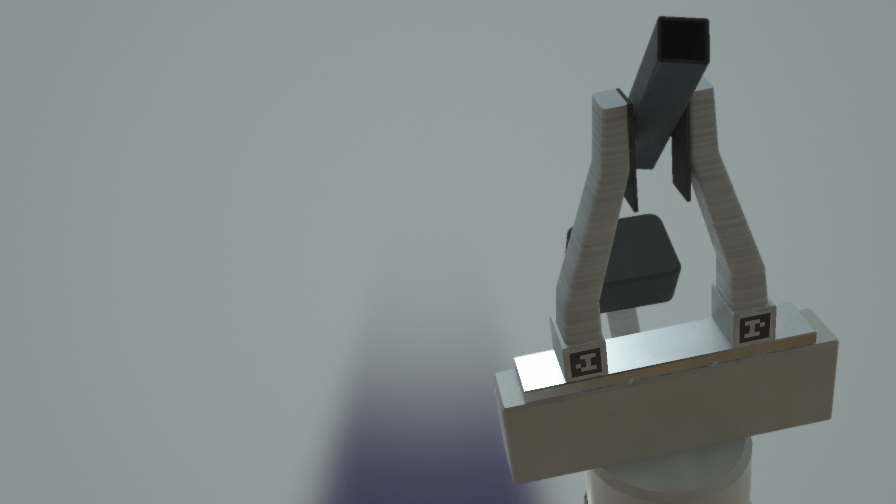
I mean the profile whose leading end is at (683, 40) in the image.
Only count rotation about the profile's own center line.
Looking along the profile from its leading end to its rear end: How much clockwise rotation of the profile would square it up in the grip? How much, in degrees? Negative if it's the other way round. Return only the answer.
-16

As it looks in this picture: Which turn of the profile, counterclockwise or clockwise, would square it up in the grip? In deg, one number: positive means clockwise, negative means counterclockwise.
-16
